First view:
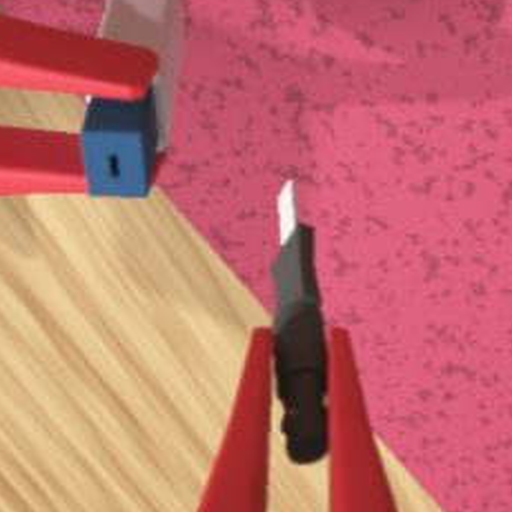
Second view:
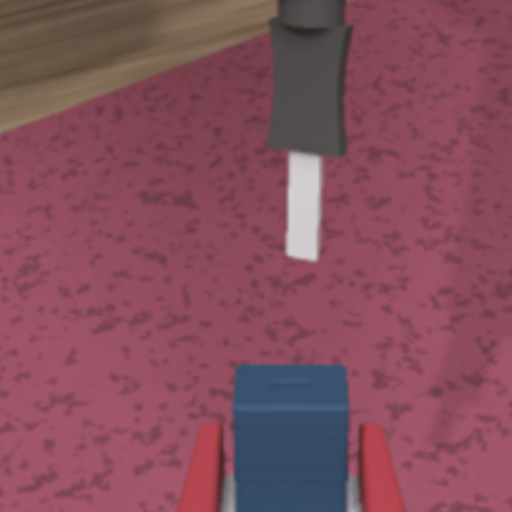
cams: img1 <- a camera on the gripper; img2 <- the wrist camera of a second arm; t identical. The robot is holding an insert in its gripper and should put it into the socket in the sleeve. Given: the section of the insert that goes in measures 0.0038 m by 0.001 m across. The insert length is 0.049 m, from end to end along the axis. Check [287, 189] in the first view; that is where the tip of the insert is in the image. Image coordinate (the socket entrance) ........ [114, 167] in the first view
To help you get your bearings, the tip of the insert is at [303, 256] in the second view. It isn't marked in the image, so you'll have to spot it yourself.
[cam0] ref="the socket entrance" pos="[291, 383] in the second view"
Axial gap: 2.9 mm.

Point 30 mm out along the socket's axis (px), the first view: [83, 302]
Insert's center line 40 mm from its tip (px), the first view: [303, 391]
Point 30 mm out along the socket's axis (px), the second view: [291, 103]
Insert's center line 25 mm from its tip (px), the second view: [310, 48]
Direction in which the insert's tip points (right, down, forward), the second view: [-0.03, 0.91, 0.42]
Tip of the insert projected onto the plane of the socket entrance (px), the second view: [303, 278]
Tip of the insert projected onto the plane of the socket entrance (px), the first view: [287, 177]

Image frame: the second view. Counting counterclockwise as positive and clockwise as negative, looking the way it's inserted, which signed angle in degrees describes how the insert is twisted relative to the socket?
-26°

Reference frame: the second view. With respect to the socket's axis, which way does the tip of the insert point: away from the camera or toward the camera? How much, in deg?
Toward, 4°

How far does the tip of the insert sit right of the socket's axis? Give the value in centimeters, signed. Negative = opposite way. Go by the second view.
0.13

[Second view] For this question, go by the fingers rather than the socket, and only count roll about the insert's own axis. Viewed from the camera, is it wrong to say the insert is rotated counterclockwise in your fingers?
Yes

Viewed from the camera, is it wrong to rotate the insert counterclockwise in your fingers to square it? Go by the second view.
No

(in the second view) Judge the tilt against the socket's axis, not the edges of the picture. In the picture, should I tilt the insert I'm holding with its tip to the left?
No

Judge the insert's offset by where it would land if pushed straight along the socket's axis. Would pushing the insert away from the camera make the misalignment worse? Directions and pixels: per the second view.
Yes
